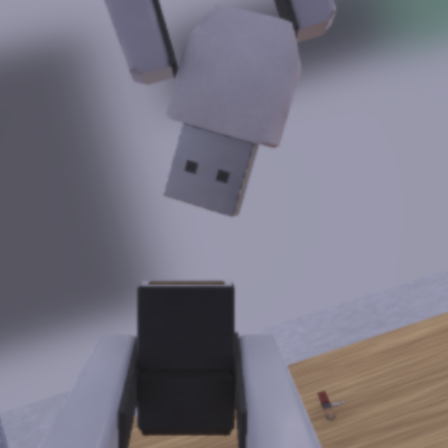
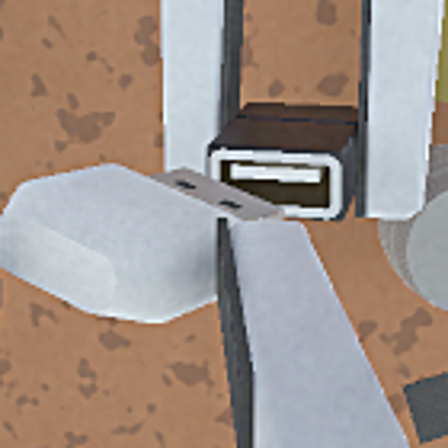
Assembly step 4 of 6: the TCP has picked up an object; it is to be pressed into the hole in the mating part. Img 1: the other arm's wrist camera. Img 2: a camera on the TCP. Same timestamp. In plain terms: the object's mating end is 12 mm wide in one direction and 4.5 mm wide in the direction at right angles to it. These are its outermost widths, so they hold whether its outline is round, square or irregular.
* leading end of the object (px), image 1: (201, 205)
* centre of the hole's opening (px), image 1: (186, 283)
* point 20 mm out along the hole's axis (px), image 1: (186, 159)
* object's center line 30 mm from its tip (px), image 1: (252, 20)
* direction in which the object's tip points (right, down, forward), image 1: [-0.27, 0.95, 0.14]
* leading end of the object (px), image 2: (228, 207)
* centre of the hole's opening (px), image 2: (274, 183)
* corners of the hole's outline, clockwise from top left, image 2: (218, 158), (330, 165), (330, 209), (218, 201)
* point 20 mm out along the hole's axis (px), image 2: (236, 241)
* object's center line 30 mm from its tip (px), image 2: (57, 260)
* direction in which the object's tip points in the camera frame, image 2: [0.51, -0.01, 0.86]
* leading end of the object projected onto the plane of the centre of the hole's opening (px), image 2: (252, 174)
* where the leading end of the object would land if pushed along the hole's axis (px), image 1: (201, 283)
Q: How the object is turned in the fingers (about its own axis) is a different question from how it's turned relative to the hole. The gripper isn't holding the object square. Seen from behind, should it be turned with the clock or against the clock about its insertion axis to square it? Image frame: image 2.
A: It should be turned against the clock.
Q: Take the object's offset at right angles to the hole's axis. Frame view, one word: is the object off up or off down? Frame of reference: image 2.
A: up
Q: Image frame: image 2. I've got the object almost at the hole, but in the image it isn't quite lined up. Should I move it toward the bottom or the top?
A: bottom
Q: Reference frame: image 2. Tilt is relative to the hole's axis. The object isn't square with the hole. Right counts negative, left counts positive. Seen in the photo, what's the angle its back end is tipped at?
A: 16°
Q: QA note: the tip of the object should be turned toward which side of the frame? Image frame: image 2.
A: Left
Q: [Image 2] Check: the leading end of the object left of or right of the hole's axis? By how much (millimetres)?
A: left, 2 mm
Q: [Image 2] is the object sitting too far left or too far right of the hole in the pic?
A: too far left
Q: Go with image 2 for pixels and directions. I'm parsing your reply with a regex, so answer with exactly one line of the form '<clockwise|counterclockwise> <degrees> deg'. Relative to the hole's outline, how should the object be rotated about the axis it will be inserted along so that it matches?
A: counterclockwise 15 deg
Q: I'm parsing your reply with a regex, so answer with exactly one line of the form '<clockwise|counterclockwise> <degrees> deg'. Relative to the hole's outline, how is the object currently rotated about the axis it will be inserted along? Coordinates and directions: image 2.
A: clockwise 15 deg
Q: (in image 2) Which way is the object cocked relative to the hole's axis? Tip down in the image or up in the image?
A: down
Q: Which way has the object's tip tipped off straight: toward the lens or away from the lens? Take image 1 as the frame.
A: Away from the lens, by 7°.
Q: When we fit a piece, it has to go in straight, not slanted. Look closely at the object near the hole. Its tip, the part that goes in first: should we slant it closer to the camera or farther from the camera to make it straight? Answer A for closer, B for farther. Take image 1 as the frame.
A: A
